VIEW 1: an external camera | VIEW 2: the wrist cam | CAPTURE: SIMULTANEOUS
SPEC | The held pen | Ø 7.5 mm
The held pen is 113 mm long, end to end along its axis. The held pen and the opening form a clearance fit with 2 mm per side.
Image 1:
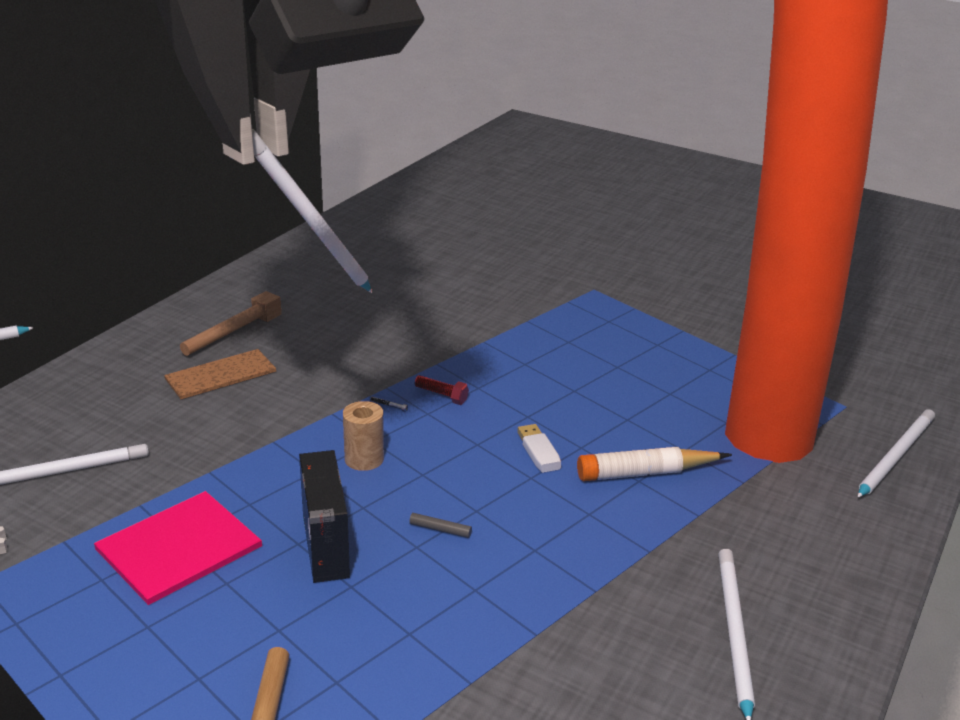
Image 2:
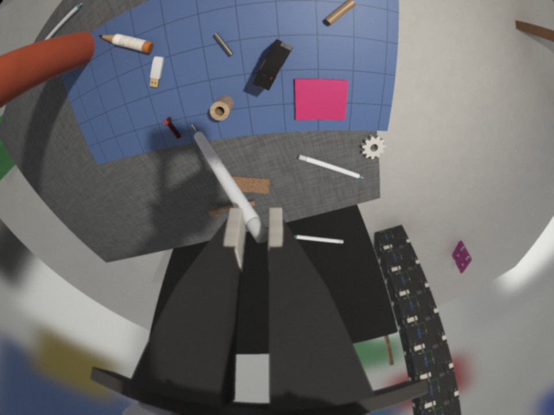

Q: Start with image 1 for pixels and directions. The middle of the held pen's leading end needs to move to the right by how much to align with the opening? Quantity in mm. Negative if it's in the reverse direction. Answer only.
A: -6
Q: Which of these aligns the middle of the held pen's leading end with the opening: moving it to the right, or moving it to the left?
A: left
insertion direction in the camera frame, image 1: [-0.04, 0.85, 0.52]
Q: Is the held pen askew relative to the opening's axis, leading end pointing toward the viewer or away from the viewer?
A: away
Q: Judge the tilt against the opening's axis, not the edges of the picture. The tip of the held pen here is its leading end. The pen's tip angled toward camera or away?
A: away
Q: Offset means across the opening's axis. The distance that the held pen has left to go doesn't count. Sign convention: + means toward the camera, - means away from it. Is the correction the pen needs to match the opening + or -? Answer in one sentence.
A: The correction is -.
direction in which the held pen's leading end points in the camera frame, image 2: [-0.53, -0.68, 0.51]
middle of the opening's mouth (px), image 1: (363, 412)
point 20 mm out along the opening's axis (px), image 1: (362, 383)
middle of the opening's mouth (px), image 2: (219, 111)
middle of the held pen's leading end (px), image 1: (371, 292)
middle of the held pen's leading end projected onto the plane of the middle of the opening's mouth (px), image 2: (218, 102)
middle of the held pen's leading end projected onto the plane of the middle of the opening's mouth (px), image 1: (374, 420)
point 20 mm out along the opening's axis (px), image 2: (215, 116)
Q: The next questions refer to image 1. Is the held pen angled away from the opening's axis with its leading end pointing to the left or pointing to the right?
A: right
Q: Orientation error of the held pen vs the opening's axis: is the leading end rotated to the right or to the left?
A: right
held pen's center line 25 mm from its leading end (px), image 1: (346, 260)
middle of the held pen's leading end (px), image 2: (195, 130)
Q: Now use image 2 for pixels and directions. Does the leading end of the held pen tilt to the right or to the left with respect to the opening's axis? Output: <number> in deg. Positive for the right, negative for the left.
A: -31
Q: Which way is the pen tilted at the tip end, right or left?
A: Left
